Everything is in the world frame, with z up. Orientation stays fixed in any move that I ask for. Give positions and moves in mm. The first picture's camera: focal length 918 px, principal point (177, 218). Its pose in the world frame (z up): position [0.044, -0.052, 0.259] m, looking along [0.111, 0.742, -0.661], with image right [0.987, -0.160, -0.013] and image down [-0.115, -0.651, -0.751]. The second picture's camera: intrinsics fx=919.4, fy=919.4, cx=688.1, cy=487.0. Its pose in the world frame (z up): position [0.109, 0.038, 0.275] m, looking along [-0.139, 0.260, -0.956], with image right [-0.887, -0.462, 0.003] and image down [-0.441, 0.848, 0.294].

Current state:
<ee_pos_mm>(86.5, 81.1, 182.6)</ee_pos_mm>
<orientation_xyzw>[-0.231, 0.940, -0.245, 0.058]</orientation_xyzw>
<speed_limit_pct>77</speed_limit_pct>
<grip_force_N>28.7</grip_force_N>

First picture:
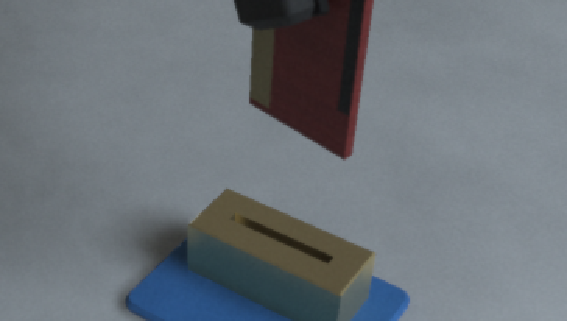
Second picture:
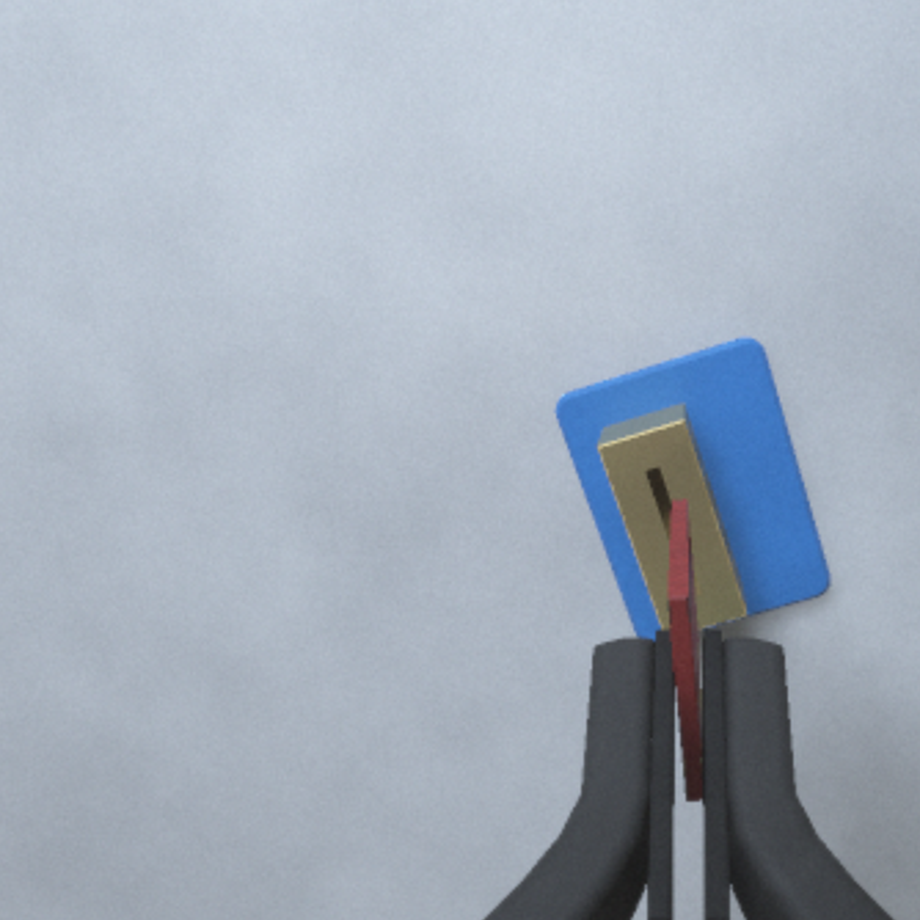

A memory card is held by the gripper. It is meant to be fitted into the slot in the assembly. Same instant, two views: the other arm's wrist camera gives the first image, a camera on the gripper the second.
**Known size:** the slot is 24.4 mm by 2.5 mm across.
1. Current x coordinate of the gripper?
86.5

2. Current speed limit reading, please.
77%
